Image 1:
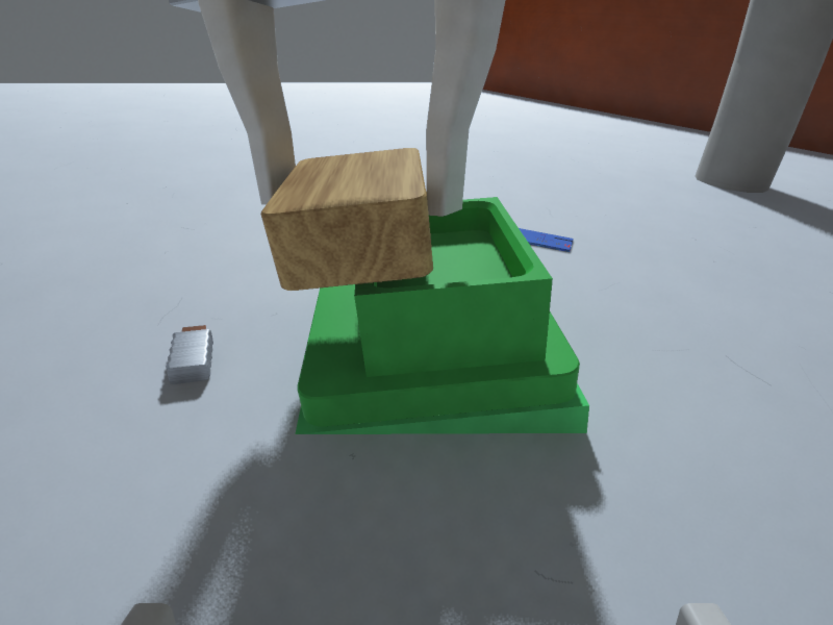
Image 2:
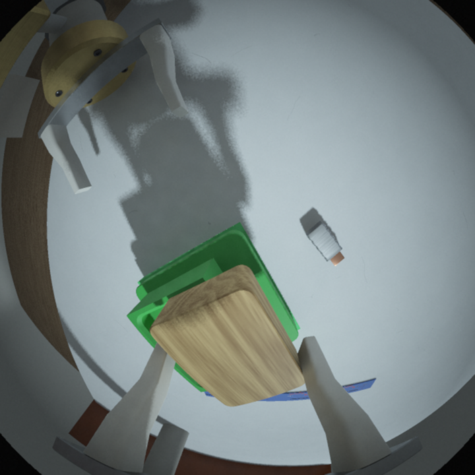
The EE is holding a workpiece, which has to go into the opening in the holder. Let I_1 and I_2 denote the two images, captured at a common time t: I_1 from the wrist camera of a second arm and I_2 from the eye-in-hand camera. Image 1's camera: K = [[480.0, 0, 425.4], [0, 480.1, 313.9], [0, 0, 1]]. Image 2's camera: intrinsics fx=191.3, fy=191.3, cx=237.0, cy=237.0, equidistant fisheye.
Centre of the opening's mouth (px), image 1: (440, 236)
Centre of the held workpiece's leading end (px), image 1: (363, 242)
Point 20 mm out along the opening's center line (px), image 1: (437, 175)
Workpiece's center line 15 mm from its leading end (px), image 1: (355, 195)
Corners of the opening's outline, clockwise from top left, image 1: (374, 210), (487, 201), (530, 272), (372, 286)
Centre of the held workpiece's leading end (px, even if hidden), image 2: (236, 333)
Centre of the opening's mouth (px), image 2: (200, 351)
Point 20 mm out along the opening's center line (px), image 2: (192, 379)
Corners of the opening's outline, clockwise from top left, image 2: (136, 320), (199, 290), (264, 371), (202, 387)
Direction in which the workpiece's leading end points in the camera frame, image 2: [0.01, -0.20, 0.98]
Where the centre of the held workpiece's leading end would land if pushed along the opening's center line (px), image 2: (236, 330)
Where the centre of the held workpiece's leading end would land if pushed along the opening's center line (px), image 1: (364, 248)
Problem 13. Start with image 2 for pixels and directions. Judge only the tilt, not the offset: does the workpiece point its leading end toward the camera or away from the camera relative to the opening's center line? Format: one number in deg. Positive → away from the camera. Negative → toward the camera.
1
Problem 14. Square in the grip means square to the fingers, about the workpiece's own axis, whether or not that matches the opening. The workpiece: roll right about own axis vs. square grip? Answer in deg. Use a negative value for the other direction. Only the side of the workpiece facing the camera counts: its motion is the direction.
-29
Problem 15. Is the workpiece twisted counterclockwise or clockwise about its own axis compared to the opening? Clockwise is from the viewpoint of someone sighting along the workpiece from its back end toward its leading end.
Clockwise
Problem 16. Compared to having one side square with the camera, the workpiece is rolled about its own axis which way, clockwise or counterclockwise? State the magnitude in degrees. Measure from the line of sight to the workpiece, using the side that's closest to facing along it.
Counterclockwise, 29°
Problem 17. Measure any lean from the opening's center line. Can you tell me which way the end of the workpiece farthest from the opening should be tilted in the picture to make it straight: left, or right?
Left
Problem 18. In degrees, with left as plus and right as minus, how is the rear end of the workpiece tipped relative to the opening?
-2°
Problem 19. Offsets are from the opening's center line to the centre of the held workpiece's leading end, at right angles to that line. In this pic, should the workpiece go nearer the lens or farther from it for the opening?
Farther
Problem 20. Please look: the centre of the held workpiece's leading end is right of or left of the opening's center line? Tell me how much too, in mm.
Right, 15.6 mm
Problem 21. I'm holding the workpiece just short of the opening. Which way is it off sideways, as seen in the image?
Right.
